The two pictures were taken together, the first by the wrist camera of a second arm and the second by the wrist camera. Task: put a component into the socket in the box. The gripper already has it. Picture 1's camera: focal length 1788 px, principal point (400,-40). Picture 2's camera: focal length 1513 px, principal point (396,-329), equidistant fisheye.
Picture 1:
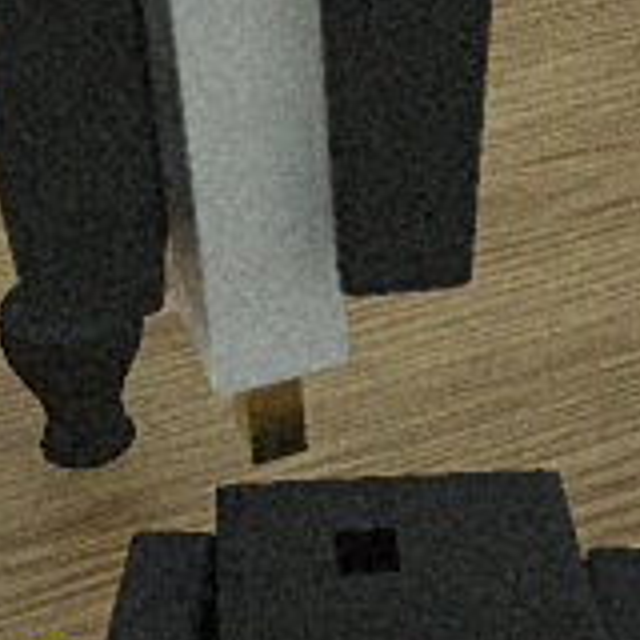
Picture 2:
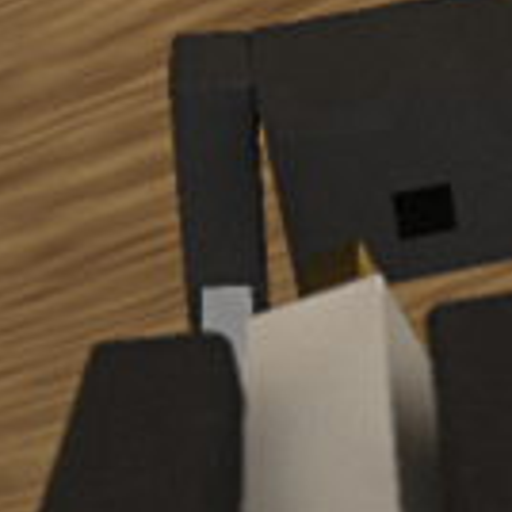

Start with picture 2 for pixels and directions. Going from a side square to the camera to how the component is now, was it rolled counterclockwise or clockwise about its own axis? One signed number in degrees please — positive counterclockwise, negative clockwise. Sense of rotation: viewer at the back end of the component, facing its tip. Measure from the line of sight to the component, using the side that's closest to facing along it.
22
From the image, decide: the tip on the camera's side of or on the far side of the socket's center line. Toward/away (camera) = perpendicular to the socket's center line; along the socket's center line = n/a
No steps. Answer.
Camera's side
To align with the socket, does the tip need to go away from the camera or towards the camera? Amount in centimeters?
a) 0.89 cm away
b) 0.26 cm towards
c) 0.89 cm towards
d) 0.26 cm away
d
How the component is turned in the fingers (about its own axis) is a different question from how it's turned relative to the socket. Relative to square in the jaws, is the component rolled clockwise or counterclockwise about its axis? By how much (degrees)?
Counterclockwise, 15°
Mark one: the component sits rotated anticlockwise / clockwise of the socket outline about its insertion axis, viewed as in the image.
anticlockwise
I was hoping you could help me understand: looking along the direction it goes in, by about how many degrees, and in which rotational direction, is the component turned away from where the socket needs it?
14° counterclockwise
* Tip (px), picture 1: (272,442)
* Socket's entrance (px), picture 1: (367,551)
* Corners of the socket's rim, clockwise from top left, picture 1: (333,530), (394,527), (401,572), (338,575)
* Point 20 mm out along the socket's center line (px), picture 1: (375,315)
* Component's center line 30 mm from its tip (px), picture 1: (233,65)
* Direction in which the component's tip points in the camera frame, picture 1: [0.05, 0.90, 0.43]
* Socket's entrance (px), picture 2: (424,212)
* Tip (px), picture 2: (343,267)
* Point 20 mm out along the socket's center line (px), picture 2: (474,381)
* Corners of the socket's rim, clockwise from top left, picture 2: (390,193), (450,181), (458,229), (399,241)
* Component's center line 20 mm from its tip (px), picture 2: (352,470)
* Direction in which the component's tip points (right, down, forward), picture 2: [-0.05, -0.26, 0.97]
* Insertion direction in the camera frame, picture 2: [-0.14, -0.22, 0.96]
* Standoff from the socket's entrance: 0.81 cm
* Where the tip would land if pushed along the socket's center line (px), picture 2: (331,204)
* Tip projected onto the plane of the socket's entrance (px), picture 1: (271,533)
